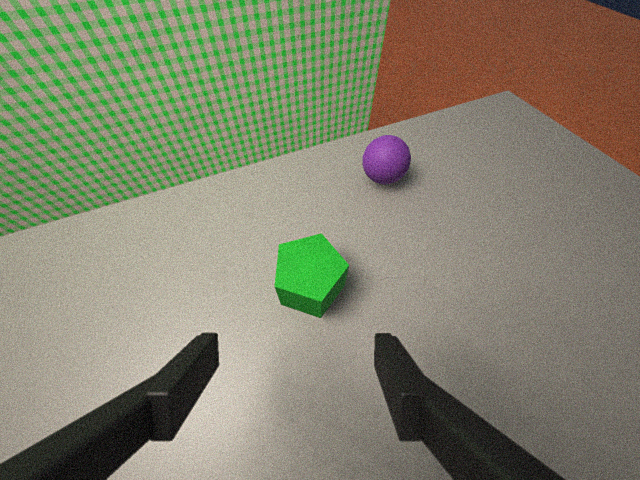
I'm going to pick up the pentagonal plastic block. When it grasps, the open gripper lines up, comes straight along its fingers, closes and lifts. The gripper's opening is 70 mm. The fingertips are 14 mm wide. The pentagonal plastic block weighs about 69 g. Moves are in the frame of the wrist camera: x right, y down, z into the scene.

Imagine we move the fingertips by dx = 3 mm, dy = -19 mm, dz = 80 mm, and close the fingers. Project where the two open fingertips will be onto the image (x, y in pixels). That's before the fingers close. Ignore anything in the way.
[263, 280] and [356, 280]

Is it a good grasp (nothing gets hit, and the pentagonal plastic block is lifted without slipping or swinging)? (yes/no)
yes

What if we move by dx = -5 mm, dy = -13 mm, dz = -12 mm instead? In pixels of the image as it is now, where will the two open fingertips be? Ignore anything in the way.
[196, 328] and [367, 329]

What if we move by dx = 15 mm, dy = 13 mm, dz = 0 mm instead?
[252, 378] and [407, 378]

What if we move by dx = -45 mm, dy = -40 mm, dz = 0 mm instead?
[118, 260] and [273, 260]
